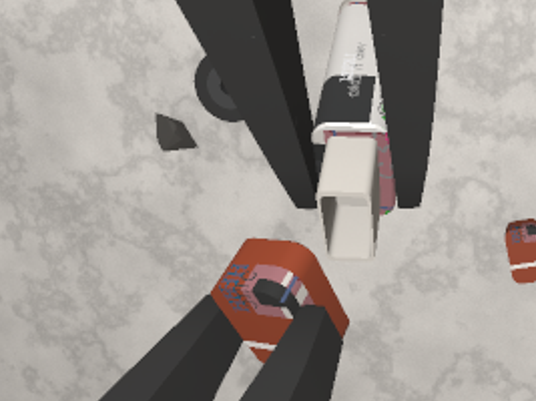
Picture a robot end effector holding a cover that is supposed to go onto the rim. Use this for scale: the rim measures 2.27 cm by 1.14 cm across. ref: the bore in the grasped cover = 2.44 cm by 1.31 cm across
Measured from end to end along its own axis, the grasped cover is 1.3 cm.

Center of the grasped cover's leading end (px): [299, 284]
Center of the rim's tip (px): [346, 228]
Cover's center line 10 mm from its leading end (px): [277, 323]
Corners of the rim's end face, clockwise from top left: [315, 190], [370, 193], [375, 262], [326, 260]
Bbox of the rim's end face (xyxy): [315, 190, 375, 262]
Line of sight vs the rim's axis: 48°
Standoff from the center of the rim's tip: 15 mm
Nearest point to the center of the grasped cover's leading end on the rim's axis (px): [339, 280]
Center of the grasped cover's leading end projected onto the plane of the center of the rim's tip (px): [309, 232]

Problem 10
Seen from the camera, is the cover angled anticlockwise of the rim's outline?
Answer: Yes

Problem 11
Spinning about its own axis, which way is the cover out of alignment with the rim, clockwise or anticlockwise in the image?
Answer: It's out anticlockwise.

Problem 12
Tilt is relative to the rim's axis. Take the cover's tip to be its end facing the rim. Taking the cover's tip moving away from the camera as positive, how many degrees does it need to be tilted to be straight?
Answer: 5°

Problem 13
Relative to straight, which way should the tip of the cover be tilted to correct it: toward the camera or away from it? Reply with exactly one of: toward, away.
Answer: away

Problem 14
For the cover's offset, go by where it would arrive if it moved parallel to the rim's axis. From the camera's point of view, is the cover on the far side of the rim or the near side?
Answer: The far side

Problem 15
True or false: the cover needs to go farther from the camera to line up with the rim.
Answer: False
